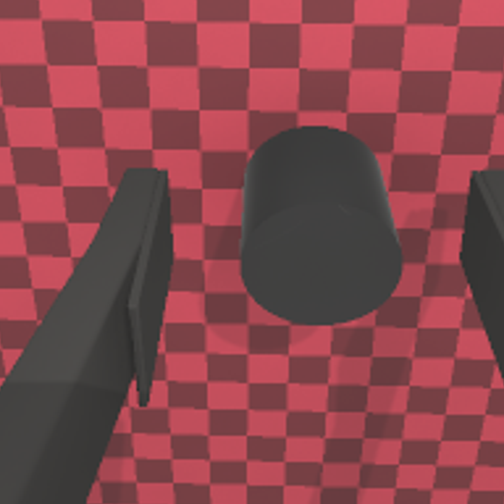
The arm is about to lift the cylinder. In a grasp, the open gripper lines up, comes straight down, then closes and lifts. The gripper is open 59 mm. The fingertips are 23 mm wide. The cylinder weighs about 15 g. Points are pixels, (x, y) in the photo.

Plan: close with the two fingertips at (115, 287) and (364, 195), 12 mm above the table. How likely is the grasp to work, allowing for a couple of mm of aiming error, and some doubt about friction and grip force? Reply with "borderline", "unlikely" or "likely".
unlikely
